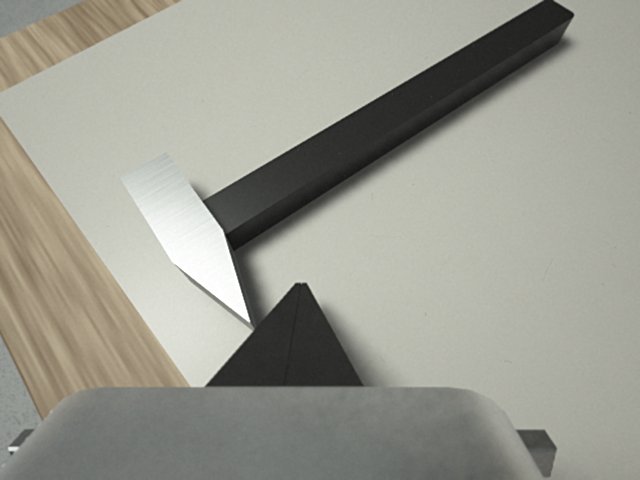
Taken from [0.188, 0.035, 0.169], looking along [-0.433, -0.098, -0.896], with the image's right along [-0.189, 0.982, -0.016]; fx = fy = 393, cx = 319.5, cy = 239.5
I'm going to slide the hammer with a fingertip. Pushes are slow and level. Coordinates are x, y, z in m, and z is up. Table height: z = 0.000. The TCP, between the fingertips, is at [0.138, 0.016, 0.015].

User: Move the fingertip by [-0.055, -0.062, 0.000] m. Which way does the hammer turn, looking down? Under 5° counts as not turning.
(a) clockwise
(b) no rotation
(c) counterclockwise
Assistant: c

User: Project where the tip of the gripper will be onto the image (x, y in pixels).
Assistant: [200, 162]

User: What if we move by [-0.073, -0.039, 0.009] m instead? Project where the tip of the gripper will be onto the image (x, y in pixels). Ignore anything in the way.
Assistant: [253, 128]

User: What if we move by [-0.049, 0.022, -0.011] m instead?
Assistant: [369, 212]
